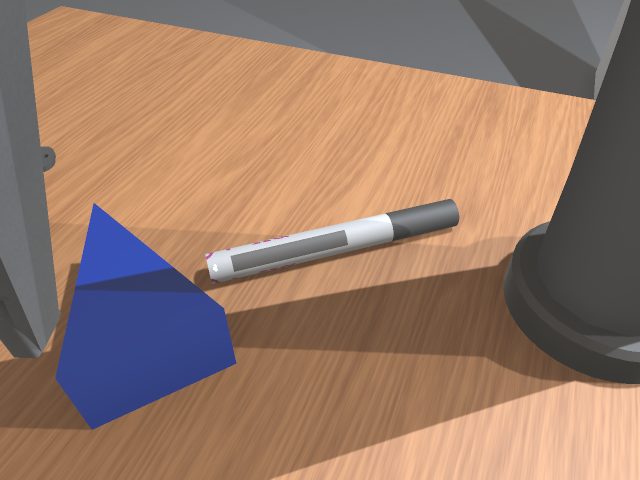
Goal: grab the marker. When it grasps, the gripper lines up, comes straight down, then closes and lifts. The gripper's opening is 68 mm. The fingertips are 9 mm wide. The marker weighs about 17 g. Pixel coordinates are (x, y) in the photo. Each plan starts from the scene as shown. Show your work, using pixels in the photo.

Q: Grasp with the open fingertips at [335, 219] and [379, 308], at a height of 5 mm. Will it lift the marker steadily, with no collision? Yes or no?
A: Way in: clear.
The fingers overlap it by 11 mm from their tips.
Width at the pads: 16 mm
Once gripped, the pads press on it about 5° from head-on.
Weight: about 17 g
Center of mass: [337, 239], 5 mm horizontally from the middle of where it's gripped
The pads can hold that.
Answer: Yes

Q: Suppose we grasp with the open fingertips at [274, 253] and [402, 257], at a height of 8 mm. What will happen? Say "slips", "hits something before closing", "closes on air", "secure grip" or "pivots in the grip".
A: Way in: a finger hits the marker at [262, 246].
Answer: hits something before closing

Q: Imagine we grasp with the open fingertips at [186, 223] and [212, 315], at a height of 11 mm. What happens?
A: Way in: a finger hits the triangular plastic block at [189, 280].
Answer: A finger hits the triangular plastic block on the way in.

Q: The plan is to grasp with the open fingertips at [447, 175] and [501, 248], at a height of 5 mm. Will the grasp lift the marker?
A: Way in: clear.
Between the pads: nothing. They close 10 mm to the side of it.
Answer: No.

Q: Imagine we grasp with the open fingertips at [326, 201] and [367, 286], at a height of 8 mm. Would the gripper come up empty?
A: Way in: clear.
The fingers overlap it by 8 mm from their tips.
Width at the pads: 15 mm
Once gripped, the pads press on it about 5° from head-on.
Weight: about 17 g
Center of mass: [337, 239], 4 mm horizontally from the middle of where it's gripped
The pads can hold that.
Answer: No.

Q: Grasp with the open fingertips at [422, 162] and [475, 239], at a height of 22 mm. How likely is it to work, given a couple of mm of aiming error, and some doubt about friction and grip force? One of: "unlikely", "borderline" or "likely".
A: Way in: clear.
Between the pads: nothing. They close 6 mm short of it.
Answer: unlikely
